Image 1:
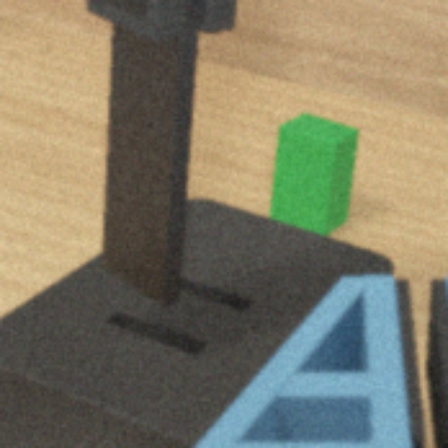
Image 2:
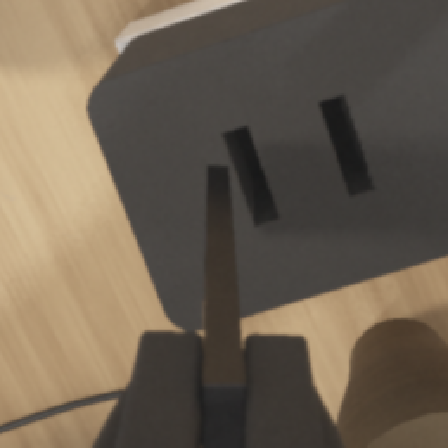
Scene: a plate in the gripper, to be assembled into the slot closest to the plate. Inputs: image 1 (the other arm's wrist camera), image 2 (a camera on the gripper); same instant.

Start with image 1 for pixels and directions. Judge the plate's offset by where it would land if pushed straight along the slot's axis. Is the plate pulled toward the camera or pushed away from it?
pulled
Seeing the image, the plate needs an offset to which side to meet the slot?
The right
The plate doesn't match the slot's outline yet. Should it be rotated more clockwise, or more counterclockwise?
It should be rotated more counterclockwise.
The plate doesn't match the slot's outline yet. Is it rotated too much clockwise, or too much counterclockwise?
It's rotated too much clockwise.
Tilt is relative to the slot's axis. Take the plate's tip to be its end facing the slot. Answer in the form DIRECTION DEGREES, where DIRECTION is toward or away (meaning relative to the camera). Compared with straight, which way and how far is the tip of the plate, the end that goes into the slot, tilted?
toward 3
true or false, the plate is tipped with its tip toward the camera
true
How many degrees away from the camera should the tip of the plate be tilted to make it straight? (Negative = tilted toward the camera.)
3°
